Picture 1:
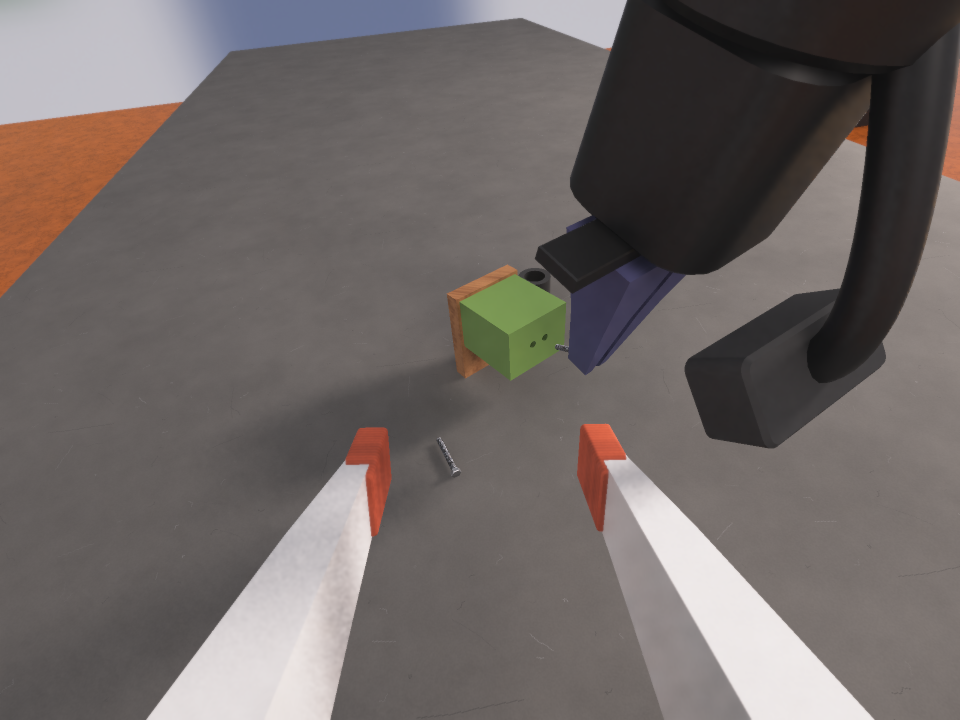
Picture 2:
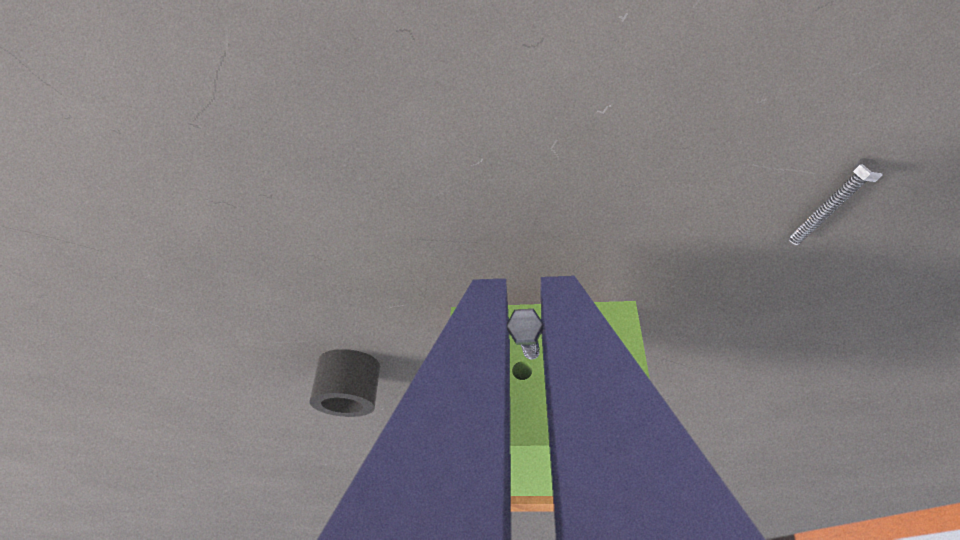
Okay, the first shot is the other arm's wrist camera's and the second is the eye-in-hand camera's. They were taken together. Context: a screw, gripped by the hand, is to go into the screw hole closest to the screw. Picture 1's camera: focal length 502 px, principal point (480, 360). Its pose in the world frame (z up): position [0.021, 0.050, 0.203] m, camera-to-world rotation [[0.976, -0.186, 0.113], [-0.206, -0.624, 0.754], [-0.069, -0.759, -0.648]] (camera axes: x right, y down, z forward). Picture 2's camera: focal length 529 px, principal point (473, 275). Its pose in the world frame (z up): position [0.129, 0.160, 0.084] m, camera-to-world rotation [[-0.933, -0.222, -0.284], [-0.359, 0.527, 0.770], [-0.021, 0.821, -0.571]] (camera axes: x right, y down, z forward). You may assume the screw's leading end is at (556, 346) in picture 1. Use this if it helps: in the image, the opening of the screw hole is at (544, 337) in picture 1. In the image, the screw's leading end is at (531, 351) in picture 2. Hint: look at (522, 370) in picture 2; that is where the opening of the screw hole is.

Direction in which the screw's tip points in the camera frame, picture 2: [0.14, 0.28, 0.95]
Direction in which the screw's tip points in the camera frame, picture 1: [-0.60, -0.19, 0.77]
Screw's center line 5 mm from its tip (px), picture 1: (563, 348)

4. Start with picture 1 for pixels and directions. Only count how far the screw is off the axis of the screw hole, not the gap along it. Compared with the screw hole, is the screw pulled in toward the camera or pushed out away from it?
Pulled in

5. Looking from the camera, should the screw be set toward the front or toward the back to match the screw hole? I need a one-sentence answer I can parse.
It should be set toward the back.
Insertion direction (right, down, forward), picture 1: [-0.62, -0.47, 0.62]
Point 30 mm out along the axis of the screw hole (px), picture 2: (517, 287)
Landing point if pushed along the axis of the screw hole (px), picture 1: (542, 337)
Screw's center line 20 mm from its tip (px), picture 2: (526, 331)

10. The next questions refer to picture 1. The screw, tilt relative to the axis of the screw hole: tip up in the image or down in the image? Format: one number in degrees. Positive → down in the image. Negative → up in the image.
14

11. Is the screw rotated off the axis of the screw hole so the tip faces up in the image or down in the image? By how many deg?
Down, 14°

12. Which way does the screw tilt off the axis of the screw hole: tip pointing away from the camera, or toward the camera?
Away
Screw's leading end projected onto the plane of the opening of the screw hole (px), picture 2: (532, 375)
